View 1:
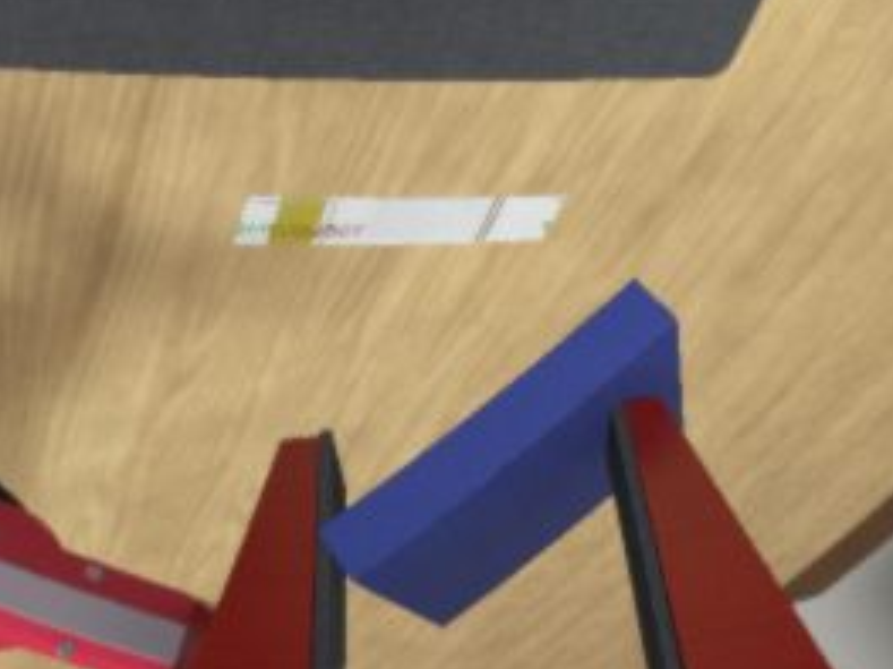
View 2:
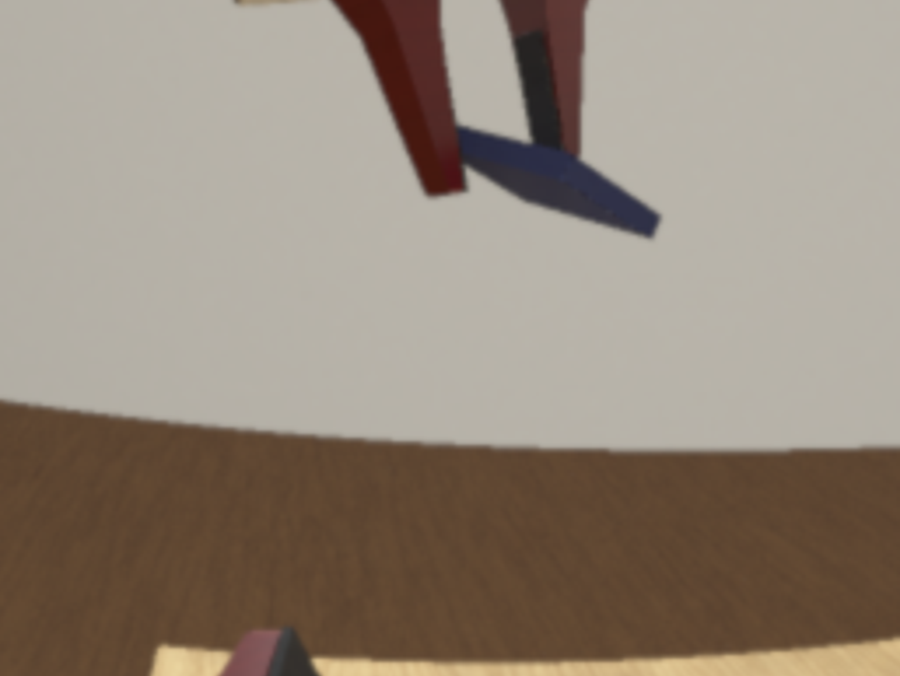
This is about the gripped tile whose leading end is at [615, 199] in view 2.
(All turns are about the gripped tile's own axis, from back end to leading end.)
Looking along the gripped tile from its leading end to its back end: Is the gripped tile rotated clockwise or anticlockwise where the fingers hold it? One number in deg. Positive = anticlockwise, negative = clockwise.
-32
